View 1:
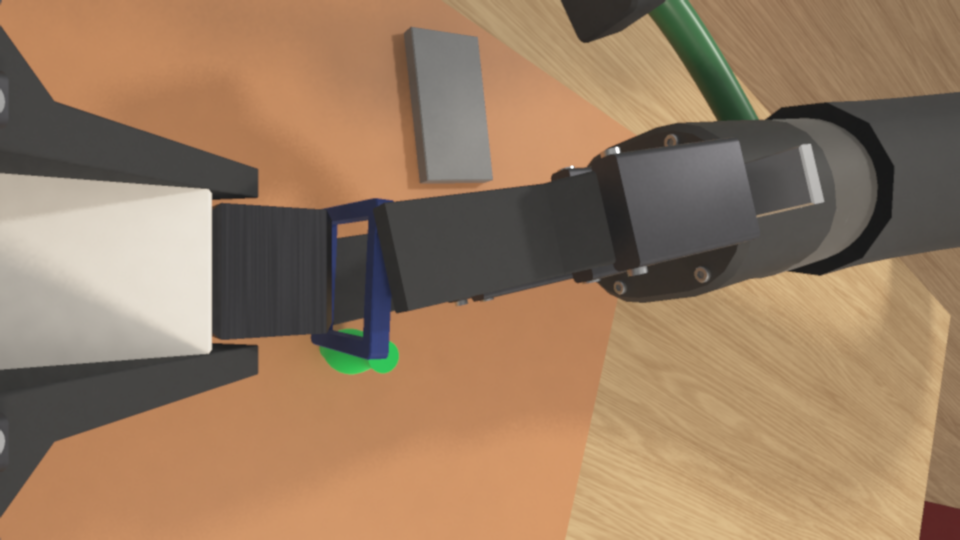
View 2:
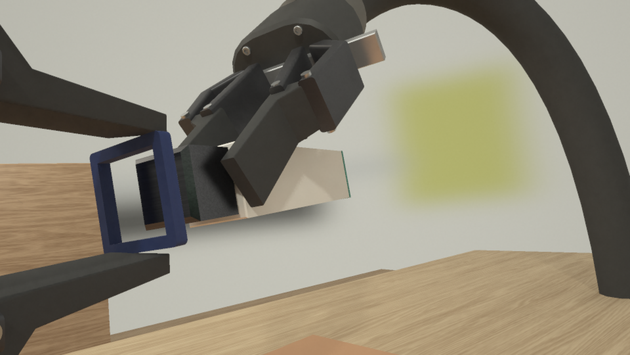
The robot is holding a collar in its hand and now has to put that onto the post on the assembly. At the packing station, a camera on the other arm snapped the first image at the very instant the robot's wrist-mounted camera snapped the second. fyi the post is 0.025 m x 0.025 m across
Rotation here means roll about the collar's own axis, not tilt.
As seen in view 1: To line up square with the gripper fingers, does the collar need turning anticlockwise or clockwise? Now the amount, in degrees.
anticlockwise, 8.4°

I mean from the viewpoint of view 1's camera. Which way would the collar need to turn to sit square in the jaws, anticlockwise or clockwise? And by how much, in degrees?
anticlockwise, 8.4°
